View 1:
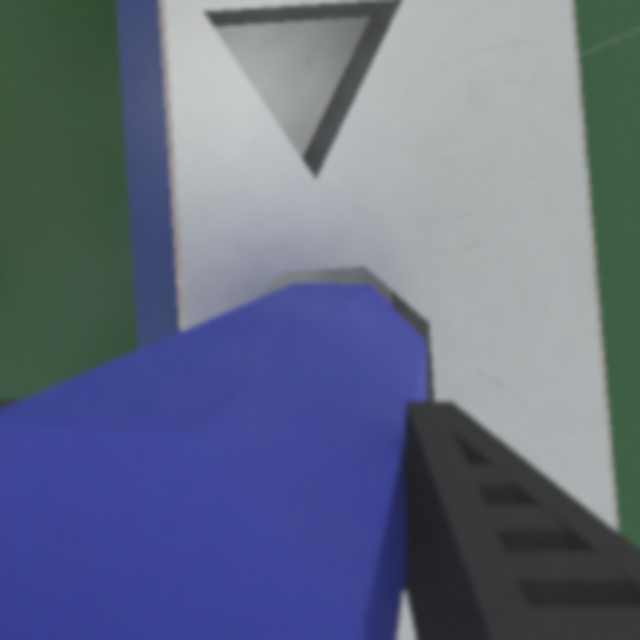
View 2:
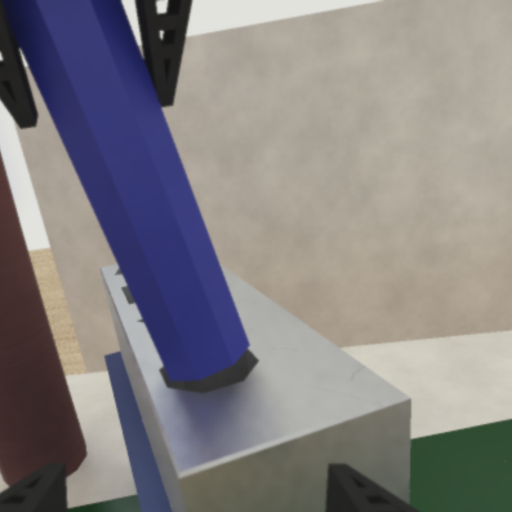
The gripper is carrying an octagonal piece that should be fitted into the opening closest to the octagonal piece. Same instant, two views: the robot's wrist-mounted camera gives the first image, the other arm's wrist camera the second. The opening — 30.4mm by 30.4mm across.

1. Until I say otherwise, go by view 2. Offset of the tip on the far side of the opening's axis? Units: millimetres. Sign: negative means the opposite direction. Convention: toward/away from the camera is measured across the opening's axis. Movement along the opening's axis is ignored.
0

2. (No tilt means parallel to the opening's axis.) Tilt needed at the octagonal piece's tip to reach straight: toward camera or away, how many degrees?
Away, 3°

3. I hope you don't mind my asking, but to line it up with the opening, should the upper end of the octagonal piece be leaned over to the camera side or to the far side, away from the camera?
Camera side

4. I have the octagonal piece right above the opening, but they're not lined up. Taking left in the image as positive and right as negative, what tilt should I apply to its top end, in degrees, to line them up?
-12°

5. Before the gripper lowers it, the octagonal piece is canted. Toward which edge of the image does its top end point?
Left
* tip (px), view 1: (332, 378)
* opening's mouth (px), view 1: (329, 373)
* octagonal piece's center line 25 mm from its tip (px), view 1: (312, 405)
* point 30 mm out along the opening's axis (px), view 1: (352, 428)
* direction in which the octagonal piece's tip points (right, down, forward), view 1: [0.16, 0.15, 0.98]
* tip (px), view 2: (207, 356)
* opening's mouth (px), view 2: (208, 365)
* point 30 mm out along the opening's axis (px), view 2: (193, 277)
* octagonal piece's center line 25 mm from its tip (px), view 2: (177, 285)
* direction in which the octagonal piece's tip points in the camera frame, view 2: [0.35, 0.88, 0.33]
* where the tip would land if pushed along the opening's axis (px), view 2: (208, 365)
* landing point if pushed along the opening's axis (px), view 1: (329, 373)
